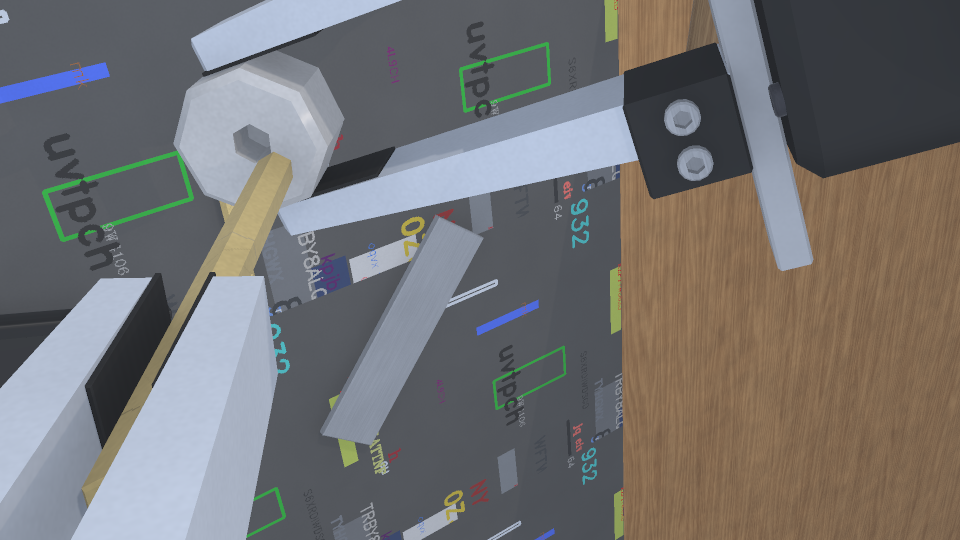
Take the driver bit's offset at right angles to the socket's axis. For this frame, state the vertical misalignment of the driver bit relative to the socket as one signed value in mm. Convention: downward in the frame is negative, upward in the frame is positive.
-4 mm

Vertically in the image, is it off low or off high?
Low

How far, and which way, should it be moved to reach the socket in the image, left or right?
4 mm left

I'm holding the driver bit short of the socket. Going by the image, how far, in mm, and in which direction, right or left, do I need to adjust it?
4 mm, left

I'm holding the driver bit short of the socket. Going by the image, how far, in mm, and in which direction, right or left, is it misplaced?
4 mm, right

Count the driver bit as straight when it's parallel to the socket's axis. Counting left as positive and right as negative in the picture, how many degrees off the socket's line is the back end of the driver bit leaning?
-5°
